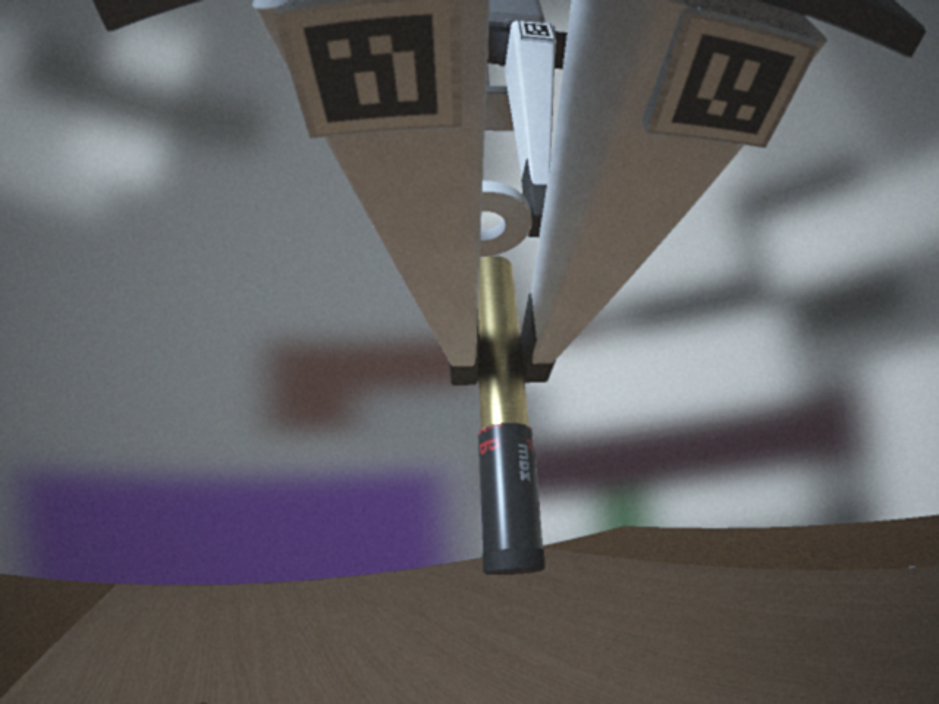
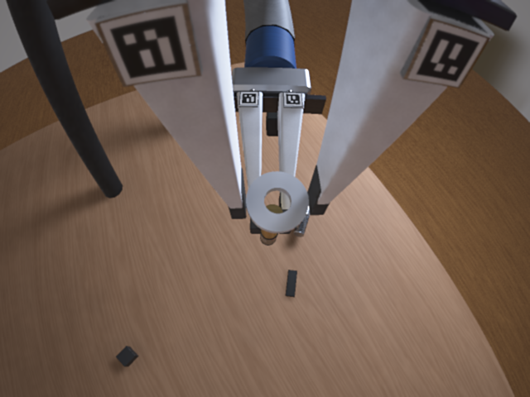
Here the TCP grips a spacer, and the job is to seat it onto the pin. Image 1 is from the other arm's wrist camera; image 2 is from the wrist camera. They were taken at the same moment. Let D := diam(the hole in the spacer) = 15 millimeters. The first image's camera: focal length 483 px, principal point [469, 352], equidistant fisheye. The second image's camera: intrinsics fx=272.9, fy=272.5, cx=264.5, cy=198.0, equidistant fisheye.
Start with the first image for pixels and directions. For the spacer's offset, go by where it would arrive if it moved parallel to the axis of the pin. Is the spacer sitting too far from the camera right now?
No
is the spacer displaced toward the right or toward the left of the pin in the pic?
toward the left
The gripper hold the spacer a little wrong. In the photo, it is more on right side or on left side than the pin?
Left side
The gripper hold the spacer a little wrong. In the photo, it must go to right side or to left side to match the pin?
Right side
